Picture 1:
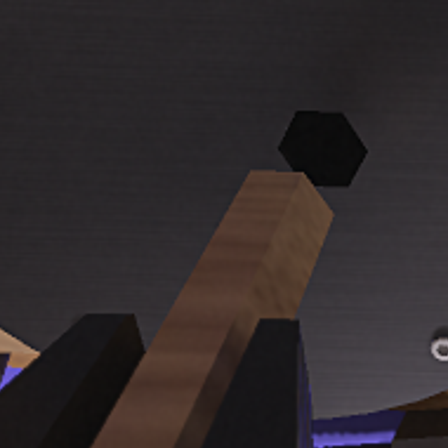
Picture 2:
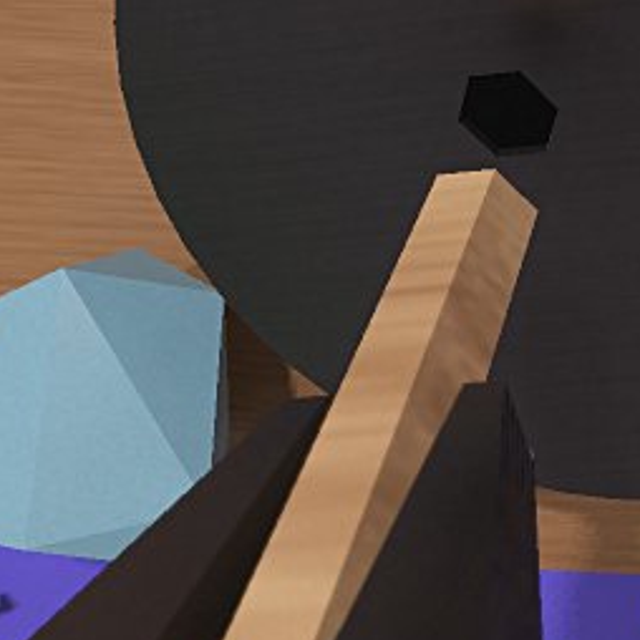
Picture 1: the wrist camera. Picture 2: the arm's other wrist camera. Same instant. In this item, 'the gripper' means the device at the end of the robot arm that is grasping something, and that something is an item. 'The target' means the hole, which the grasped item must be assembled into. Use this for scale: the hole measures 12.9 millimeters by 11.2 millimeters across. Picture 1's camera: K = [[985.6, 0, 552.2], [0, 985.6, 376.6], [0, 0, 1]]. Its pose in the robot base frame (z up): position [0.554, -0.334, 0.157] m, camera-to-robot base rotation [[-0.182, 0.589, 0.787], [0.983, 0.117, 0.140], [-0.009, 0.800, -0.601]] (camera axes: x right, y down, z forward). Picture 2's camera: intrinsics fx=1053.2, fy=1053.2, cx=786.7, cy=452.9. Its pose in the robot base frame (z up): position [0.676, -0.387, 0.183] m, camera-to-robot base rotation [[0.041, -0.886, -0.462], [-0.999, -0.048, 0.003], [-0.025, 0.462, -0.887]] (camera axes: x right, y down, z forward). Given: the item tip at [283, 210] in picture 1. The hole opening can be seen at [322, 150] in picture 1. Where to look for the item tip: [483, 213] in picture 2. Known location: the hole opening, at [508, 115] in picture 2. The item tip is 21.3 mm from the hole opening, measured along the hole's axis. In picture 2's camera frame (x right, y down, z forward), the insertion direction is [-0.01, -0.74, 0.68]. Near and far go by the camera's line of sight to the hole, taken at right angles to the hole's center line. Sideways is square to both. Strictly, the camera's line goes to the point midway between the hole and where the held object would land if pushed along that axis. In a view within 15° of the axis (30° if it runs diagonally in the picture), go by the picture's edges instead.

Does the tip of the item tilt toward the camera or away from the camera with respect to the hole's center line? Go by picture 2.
Away
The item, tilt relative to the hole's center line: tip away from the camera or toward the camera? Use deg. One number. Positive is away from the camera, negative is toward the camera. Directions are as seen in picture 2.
3
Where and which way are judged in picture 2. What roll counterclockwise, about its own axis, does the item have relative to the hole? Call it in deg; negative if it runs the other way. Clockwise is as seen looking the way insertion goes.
0
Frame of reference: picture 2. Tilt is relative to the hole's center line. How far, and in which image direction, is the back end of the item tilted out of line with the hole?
2° to the left
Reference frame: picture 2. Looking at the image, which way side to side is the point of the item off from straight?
Right
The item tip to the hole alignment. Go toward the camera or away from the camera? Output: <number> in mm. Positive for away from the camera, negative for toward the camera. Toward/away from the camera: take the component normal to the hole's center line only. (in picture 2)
0
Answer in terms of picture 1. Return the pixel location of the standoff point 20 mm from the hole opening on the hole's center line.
[292, 206]
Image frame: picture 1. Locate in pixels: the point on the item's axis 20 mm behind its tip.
[243, 295]
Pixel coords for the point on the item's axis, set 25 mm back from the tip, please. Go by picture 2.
[430, 354]
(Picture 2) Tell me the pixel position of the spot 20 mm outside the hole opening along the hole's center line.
[478, 207]
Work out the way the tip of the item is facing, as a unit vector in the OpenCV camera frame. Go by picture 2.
[-0.01, -0.69, 0.72]
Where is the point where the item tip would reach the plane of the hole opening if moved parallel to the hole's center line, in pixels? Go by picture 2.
[514, 114]
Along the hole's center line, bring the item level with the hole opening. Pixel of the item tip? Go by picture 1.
[317, 149]
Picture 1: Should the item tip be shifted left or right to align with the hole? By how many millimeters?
1 mm right
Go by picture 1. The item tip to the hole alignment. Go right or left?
Right
